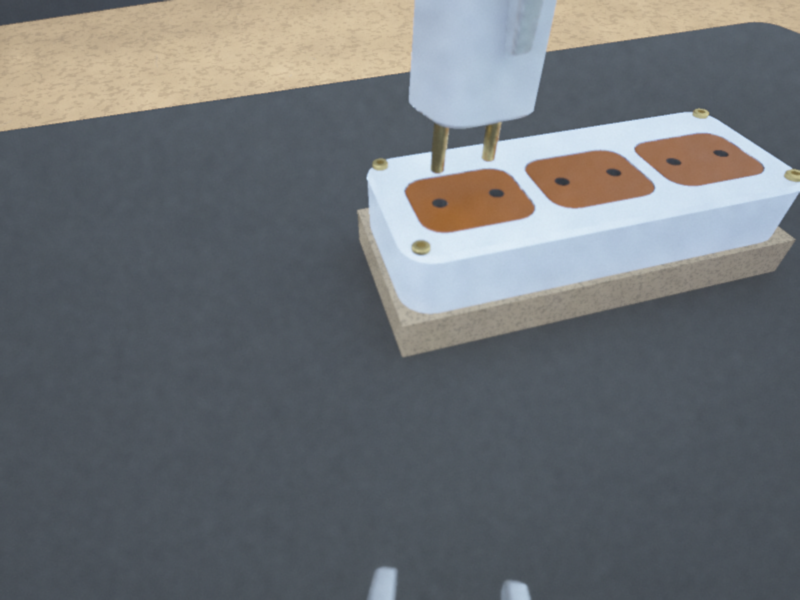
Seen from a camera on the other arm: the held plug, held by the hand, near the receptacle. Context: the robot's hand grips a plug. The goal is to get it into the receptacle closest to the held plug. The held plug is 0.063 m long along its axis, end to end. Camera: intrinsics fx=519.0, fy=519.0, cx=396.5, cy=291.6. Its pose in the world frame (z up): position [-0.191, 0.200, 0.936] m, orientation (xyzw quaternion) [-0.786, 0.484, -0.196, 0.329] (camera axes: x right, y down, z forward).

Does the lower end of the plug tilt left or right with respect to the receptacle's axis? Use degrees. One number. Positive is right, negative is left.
-2
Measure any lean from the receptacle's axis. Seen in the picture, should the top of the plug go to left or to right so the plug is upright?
left
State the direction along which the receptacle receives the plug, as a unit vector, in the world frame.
[0.00, 0.00, -1.00]
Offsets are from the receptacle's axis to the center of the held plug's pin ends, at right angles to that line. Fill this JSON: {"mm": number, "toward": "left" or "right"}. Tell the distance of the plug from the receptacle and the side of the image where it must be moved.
{"mm": 2.7, "toward": "right"}
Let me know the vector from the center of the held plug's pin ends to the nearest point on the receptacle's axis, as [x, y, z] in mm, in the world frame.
[-2.5, -3.7, 0.0]
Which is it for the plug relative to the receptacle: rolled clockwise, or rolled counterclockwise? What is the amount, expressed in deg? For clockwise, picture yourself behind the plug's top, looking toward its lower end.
Counterclockwise, 13 degrees
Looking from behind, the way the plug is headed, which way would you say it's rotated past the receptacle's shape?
Counterclockwise.
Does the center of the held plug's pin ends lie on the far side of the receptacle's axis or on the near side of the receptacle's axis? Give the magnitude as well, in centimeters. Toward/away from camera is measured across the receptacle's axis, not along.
Far side, 0.35 cm
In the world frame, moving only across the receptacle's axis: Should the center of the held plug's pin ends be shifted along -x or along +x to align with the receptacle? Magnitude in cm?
-x, 0.25 cm
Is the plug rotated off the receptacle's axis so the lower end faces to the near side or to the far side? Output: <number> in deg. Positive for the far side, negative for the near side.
-5
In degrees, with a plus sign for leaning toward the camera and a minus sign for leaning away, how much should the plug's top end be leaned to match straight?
+5°
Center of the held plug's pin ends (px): (462, 165)
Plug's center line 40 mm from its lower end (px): (482, 21)
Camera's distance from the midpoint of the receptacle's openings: 16.7 cm
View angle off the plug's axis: 64 degrees
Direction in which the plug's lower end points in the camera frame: [-0.04, 0.77, 0.64]
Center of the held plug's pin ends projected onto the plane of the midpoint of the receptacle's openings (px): (460, 191)
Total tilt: 6 degrees
